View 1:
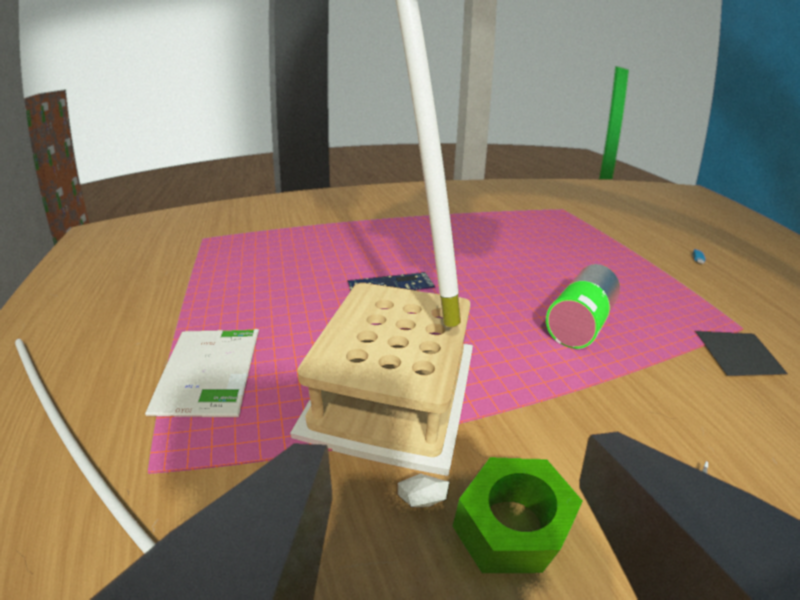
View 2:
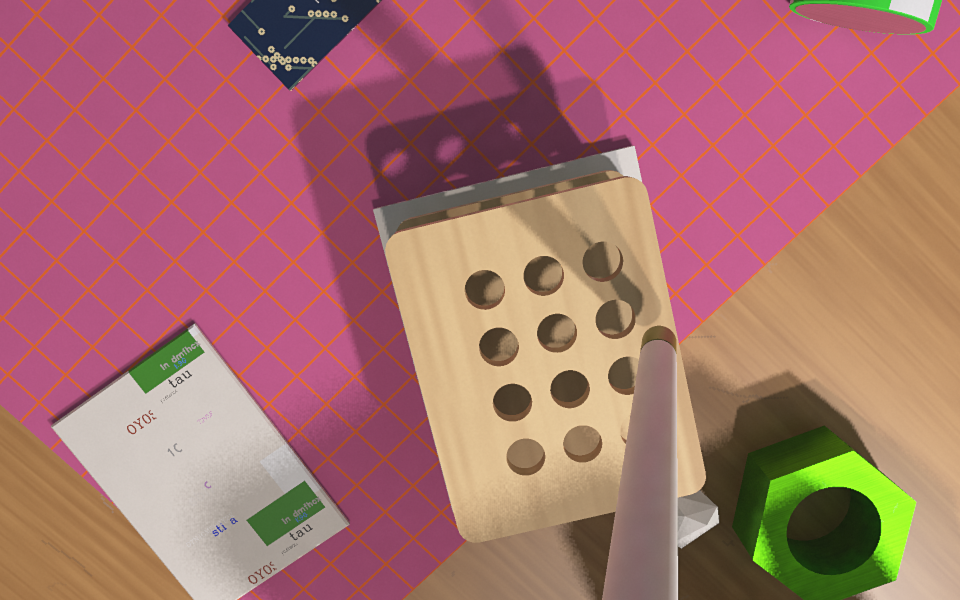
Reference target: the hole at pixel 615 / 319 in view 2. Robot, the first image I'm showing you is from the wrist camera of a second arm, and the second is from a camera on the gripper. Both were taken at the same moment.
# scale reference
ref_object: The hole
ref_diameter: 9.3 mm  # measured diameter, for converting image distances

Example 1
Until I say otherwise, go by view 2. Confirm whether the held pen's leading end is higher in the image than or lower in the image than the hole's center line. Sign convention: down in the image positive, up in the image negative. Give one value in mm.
3.3

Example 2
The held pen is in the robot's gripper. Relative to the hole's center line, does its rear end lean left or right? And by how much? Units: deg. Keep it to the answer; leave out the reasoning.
12° left

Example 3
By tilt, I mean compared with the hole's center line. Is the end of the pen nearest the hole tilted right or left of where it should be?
right

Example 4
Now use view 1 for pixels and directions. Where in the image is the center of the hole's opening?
(435, 329)

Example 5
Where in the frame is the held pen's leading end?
(452, 324)

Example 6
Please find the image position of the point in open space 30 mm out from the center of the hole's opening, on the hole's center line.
(440, 269)

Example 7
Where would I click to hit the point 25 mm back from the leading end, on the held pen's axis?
(446, 270)

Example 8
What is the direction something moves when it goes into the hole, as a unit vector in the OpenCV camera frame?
[-0.03, 0.86, 0.52]

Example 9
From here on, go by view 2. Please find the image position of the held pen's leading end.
(659, 341)

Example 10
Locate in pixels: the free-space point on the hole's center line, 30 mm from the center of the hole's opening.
(637, 351)

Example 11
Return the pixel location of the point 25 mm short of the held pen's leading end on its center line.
(657, 370)

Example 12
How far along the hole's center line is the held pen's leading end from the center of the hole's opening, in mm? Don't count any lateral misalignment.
7.7 mm

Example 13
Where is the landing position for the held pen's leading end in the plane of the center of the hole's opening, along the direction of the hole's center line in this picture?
(652, 333)

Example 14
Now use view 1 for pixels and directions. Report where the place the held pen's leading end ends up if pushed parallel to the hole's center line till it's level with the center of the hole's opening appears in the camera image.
(450, 338)

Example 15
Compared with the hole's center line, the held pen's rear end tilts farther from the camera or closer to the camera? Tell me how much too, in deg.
4° farther

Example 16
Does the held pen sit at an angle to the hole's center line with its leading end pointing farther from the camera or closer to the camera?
Closer
